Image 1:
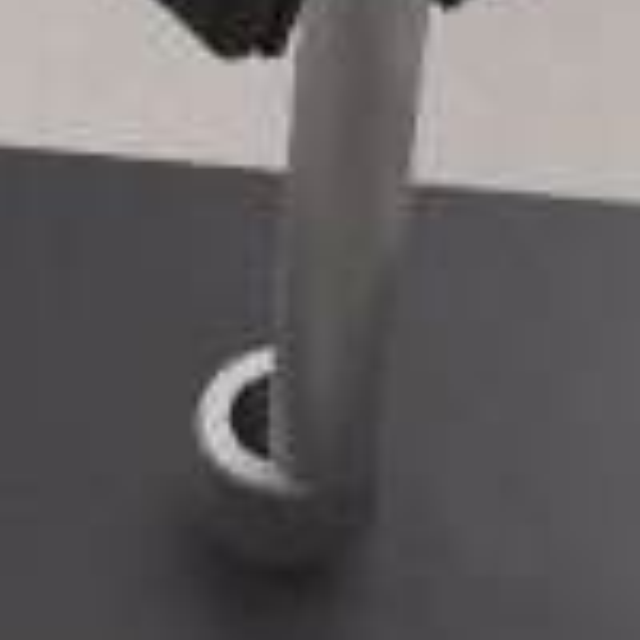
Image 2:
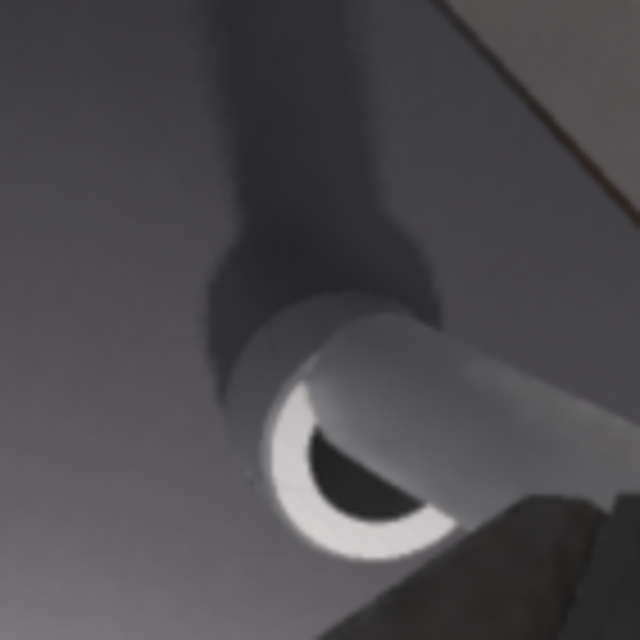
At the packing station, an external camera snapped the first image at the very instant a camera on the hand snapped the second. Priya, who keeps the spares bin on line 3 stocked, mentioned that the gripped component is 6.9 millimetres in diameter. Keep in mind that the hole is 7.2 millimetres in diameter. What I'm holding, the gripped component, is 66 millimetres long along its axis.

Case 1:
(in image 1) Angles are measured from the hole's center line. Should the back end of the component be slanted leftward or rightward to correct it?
It should be slanted leftward.
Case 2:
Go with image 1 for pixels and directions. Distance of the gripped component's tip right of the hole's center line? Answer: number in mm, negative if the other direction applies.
2.2
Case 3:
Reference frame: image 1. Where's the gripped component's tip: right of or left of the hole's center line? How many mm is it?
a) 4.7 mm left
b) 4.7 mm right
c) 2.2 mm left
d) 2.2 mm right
d
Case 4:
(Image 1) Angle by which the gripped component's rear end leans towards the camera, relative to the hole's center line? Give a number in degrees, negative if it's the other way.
5.3
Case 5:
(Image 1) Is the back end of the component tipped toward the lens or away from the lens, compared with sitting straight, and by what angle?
Toward the lens, 5.3°
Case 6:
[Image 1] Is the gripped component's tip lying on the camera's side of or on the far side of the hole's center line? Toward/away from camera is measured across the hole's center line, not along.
Camera's side
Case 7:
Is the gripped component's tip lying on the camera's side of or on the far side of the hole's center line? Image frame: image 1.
Camera's side
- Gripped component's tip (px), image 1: (323, 441)
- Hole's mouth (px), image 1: (287, 416)
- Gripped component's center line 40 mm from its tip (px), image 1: (357, 76)
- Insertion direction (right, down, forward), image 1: [-0.13, 0.56, 0.82]
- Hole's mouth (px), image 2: (383, 450)
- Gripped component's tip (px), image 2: (382, 387)
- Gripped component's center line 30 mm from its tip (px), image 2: (579, 496)
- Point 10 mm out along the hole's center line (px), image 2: (438, 509)
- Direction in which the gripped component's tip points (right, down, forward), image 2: [-0.42, -0.11, 0.90]
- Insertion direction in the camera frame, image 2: [-0.40, -0.21, 0.89]
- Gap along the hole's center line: 0.5 mm
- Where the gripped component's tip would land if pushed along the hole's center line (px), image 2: (380, 384)
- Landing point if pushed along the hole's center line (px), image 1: (323, 446)
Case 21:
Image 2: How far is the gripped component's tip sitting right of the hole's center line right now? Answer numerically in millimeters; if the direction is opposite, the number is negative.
0.0
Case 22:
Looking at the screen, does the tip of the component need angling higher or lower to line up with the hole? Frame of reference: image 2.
Higher
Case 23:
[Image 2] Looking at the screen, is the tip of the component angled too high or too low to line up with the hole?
Too low
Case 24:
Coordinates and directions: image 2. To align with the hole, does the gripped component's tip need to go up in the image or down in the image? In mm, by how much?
Down, 3.2 mm
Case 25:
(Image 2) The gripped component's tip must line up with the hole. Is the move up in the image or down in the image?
Down
